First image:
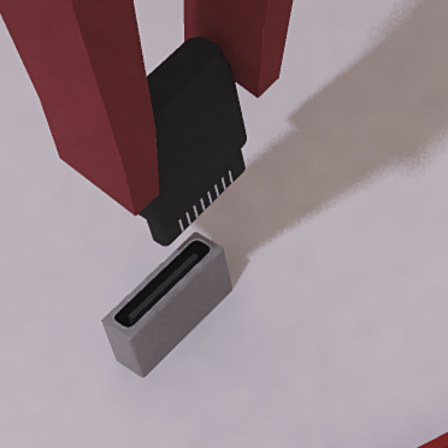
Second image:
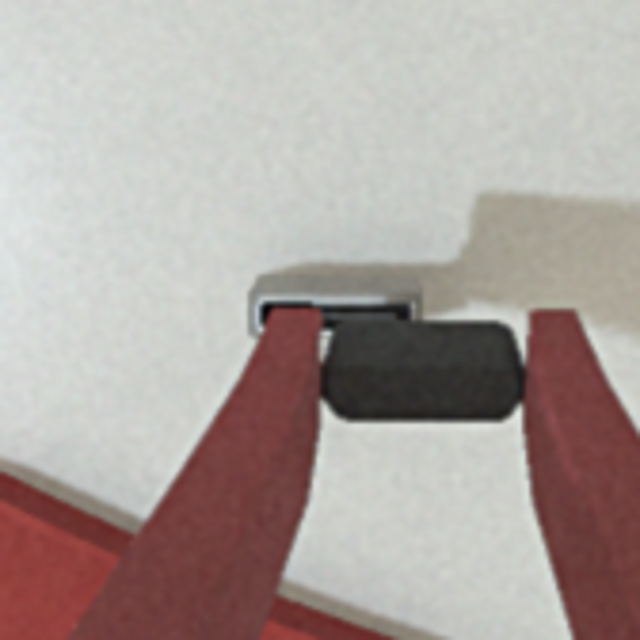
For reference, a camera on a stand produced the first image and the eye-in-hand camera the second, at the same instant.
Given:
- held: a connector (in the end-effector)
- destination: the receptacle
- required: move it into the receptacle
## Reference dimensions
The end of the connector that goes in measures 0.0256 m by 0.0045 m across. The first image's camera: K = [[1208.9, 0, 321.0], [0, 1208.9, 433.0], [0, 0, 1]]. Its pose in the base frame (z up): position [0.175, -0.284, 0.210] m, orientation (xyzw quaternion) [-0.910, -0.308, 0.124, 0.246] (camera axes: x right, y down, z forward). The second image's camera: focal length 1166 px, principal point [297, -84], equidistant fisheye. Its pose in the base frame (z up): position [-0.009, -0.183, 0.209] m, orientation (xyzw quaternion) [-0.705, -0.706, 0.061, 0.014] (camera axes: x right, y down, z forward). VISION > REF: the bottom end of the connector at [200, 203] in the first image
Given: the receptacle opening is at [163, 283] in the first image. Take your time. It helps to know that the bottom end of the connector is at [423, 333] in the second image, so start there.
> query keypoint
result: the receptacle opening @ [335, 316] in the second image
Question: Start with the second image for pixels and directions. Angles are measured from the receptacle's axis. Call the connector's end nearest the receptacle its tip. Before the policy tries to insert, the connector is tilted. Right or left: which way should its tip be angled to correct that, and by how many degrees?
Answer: Left, 2 degrees
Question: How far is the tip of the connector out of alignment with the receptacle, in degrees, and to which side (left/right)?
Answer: 2 degrees, right
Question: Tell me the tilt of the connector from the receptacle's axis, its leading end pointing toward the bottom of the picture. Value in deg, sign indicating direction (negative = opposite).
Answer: 0
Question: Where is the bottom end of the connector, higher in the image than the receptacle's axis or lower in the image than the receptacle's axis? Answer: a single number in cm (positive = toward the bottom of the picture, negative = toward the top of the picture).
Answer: 0.0
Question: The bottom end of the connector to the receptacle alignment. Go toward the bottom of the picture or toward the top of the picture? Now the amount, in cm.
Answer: 0.0 cm
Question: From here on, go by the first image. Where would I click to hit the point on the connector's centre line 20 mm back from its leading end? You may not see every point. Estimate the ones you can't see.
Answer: [180, 134]
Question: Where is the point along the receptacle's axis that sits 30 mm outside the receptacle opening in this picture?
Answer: [133, 182]
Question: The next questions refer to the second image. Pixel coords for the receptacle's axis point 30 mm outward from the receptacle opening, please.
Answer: [328, 364]
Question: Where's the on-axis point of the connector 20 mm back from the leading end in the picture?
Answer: [423, 367]
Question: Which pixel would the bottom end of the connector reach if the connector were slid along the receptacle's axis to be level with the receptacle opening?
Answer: [420, 317]
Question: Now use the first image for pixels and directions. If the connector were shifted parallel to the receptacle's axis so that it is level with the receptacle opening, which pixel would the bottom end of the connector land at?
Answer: [208, 240]
